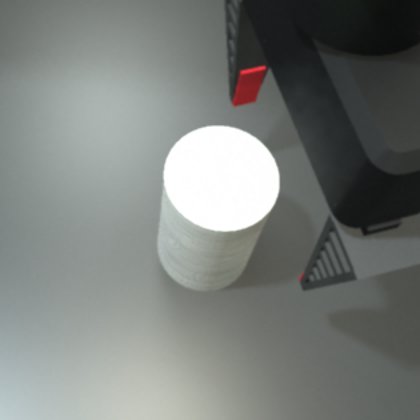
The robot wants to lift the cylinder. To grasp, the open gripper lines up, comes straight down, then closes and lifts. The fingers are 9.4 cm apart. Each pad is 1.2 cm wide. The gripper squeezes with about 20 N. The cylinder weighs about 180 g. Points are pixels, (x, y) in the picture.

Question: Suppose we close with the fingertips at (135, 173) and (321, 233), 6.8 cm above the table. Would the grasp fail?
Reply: No
